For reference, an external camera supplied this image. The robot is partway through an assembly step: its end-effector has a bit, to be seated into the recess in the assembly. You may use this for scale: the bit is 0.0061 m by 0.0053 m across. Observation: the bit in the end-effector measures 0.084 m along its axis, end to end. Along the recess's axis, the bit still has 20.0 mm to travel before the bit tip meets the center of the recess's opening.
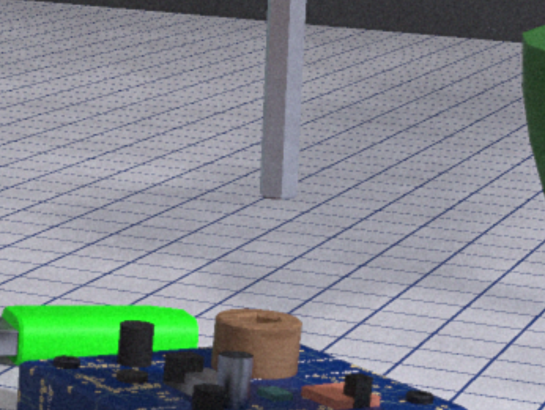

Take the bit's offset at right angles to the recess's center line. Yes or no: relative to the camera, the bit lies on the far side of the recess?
No

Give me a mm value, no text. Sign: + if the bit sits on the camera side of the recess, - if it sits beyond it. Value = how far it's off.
2.7

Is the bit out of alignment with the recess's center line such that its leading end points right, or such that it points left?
right

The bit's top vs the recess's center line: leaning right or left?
left

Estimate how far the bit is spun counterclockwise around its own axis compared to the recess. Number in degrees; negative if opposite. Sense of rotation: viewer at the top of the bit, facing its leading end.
4.0

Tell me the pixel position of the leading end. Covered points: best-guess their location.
(278, 197)

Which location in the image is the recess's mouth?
(258, 317)

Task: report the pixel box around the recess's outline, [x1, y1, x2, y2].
[239, 313, 278, 322]

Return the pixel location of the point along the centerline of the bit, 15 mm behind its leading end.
(282, 100)

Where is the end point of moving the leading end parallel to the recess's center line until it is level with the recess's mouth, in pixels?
(265, 321)

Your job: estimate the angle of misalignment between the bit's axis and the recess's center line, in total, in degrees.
2.9
